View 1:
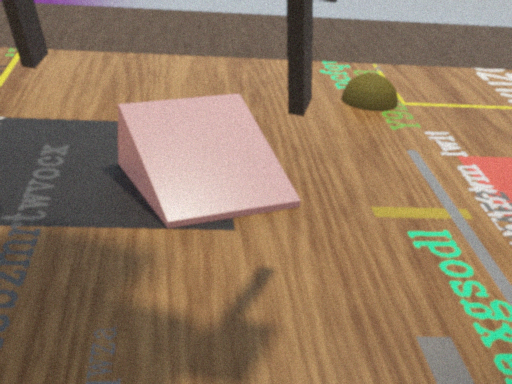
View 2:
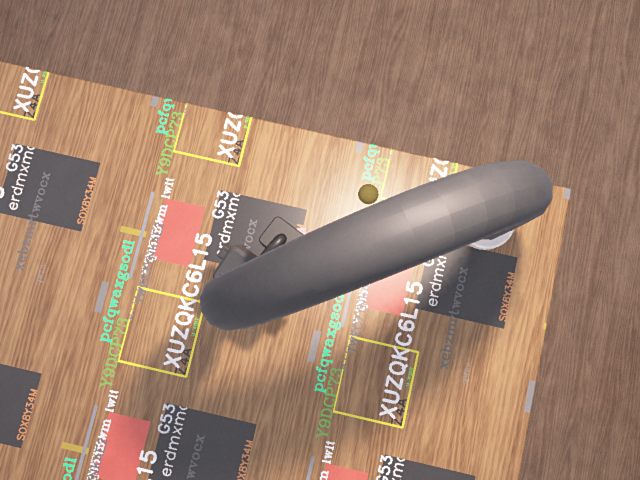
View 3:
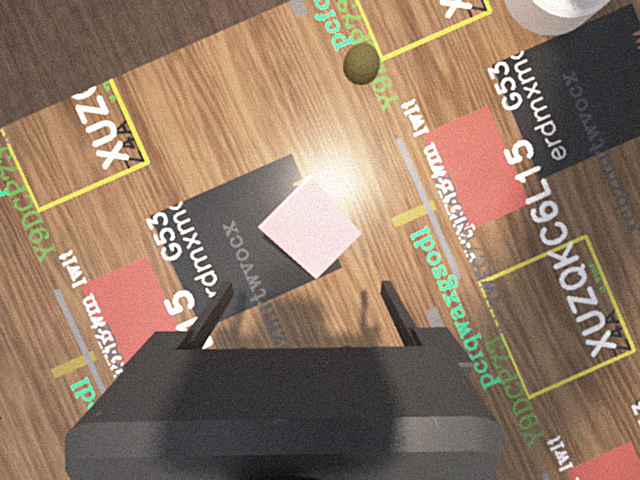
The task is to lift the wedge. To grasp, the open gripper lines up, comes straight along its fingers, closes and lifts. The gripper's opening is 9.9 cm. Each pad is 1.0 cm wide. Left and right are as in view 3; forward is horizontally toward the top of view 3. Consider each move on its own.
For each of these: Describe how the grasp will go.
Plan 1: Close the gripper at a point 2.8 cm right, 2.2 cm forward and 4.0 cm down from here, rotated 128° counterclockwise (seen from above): A finger hits the wedge on the way in.
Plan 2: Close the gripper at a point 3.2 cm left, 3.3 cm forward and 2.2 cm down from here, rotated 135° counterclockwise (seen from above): The fingers miss it, and close on air.
